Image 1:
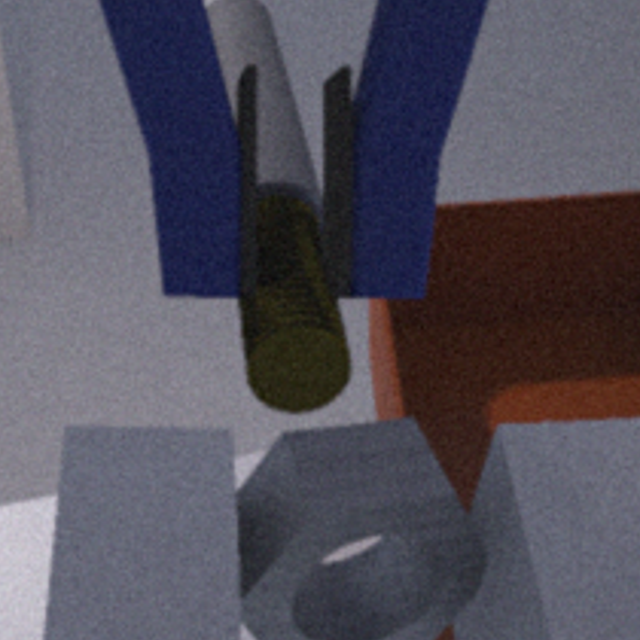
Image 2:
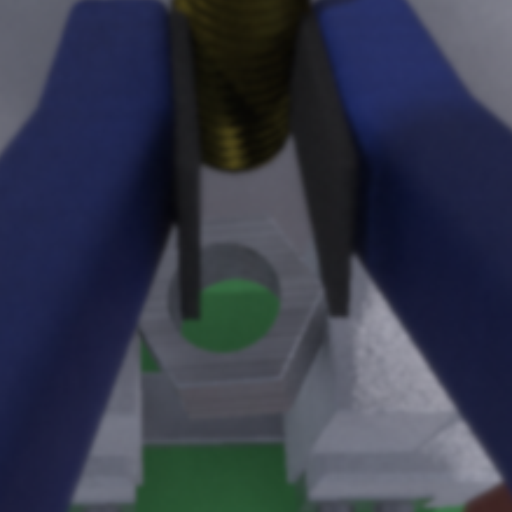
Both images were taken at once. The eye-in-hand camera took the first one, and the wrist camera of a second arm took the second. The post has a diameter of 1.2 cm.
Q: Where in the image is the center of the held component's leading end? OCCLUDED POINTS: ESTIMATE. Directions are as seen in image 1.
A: x=334, y=510
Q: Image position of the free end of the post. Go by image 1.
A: x=300, y=373
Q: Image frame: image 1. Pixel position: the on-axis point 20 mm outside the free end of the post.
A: x=319, y=492
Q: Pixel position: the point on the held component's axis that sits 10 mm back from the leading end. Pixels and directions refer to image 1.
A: x=368, y=591
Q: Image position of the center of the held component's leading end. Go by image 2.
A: x=223, y=296
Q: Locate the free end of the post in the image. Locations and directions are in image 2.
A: x=232, y=122
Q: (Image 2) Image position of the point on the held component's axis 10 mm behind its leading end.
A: x=234, y=331
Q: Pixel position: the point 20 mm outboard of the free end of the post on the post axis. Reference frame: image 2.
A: x=224, y=218
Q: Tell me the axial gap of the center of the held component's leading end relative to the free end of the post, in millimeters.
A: 28.3
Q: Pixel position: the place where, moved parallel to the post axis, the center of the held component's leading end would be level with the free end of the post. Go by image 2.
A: x=234, y=169
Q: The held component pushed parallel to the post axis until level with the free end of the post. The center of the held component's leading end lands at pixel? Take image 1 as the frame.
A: x=303, y=333
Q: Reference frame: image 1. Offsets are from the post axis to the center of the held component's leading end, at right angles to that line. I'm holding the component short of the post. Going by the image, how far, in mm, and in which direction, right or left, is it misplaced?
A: 1.1 mm, right
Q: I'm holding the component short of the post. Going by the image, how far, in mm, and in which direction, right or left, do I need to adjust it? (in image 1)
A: 1.1 mm, left
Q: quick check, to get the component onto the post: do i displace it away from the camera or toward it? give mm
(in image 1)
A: away from the camera, 5.0 mm
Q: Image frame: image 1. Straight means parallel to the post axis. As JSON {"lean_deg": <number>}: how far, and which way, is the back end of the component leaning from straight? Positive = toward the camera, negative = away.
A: {"lean_deg": -3}
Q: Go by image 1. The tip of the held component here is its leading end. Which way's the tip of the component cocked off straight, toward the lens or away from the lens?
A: Toward
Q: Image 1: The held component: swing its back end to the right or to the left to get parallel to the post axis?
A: left
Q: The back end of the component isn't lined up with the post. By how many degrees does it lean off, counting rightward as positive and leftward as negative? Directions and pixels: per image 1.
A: +9°
